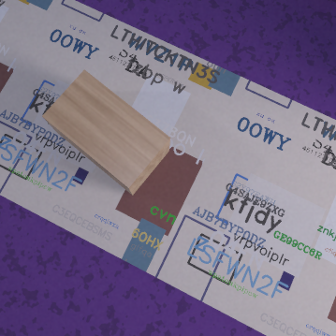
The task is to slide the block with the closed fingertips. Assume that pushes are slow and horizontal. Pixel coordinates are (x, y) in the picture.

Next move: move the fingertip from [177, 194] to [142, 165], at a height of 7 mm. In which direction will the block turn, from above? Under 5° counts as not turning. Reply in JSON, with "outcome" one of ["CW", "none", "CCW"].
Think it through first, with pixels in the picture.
In the picture, it goes mostly left.
The center of mass is at [109, 134]. Projected to the push's height, it's at [111, 140].
The push's line passes through the center of mass.
Pushing left, through the center of mass, slides it with almost no turn.
Answer: {"outcome": "none"}
